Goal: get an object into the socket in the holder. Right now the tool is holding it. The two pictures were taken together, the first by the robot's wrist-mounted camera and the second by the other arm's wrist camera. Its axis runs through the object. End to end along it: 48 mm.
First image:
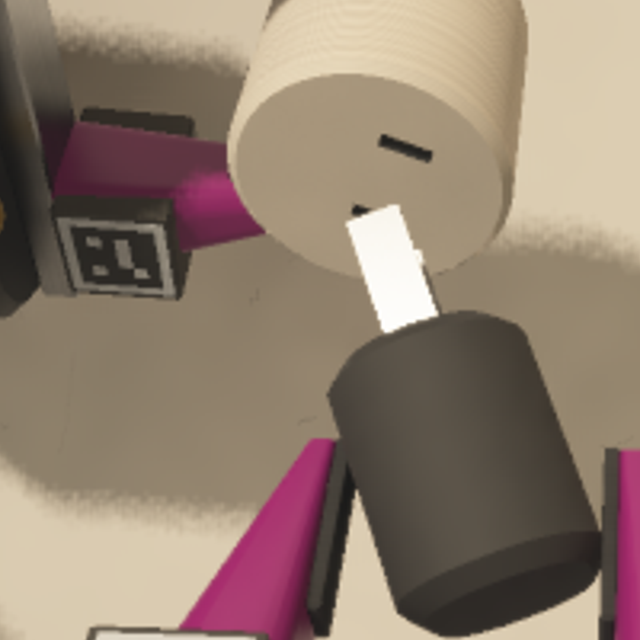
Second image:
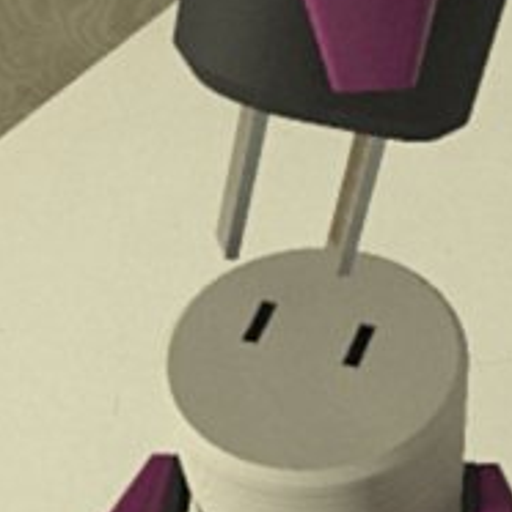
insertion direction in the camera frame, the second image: [0.00, 0.57, 0.82]
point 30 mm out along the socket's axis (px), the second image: (282, 130)
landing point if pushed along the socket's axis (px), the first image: (396, 172)
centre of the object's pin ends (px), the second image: (282, 258)
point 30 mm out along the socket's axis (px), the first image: (358, 357)
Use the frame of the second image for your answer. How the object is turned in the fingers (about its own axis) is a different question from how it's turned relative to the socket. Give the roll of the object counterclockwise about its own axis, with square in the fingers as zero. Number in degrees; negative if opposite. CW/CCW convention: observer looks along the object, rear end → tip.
+5
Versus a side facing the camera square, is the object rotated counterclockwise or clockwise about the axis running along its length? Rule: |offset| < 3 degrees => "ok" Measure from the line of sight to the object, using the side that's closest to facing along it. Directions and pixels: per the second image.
counterclockwise
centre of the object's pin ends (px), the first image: (384, 236)
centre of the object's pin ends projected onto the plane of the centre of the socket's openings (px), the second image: (292, 328)
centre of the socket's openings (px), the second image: (309, 333)
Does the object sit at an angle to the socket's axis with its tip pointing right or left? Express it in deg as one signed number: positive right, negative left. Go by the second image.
-20
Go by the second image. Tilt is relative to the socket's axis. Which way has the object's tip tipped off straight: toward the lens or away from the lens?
Toward the lens, by 22°.
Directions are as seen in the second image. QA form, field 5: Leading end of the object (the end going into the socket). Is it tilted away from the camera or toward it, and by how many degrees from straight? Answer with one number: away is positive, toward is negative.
-22°
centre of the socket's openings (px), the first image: (391, 184)
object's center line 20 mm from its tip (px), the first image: (435, 380)
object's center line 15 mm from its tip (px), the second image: (313, 127)
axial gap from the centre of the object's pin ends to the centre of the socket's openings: 11.9 mm
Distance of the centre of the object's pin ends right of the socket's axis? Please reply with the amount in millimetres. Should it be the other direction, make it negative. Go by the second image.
-1.9
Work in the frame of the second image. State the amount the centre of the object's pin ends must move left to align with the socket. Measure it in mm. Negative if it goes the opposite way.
-1.9
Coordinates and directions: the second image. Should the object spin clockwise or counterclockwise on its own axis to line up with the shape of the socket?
clockwise
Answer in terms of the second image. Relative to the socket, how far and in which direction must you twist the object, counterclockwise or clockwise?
Twist it 32° clockwise.
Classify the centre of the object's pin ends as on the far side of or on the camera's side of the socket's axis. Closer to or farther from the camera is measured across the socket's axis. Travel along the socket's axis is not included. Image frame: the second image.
far side
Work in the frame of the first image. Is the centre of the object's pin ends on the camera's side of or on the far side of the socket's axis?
camera's side
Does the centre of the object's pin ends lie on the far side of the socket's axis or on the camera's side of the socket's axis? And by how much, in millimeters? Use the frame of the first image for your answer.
2.1 mm to the camera's side
